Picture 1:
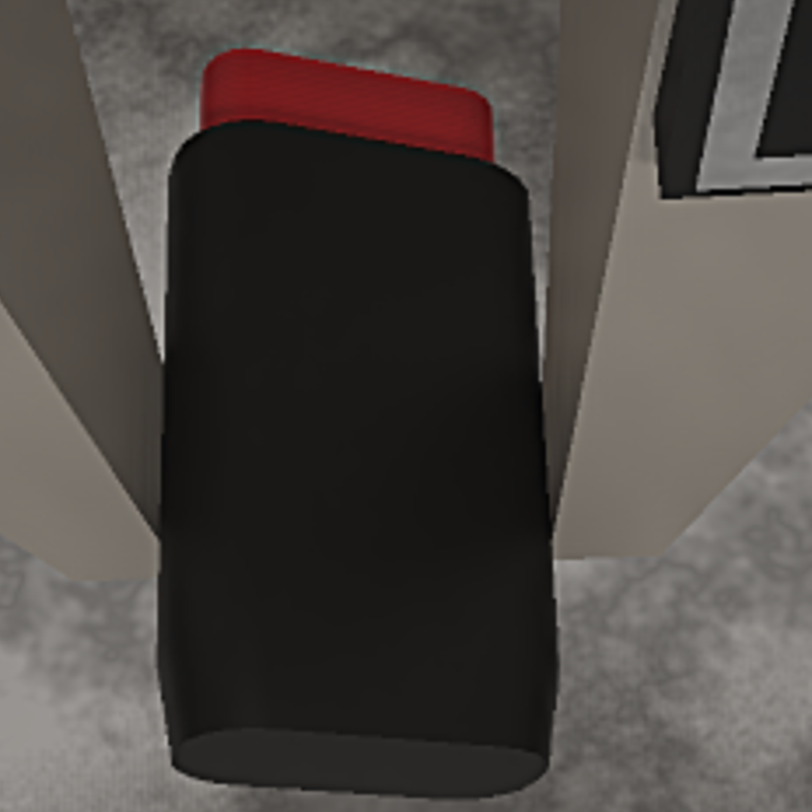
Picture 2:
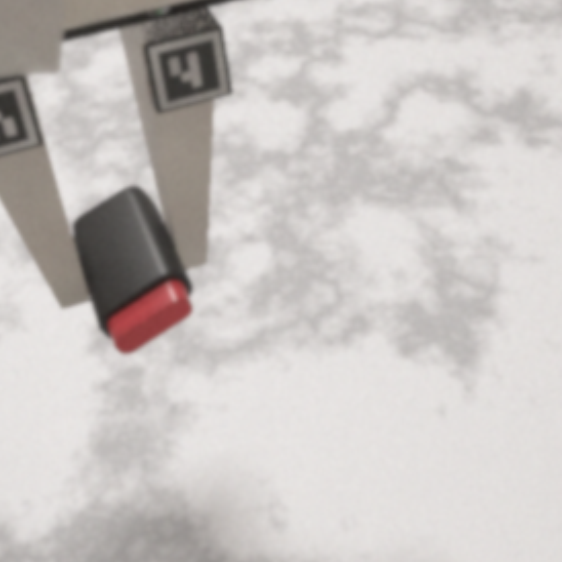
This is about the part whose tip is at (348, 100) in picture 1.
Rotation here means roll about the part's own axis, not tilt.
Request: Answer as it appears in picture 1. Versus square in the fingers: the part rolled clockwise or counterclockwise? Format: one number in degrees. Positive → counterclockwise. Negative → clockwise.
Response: -20
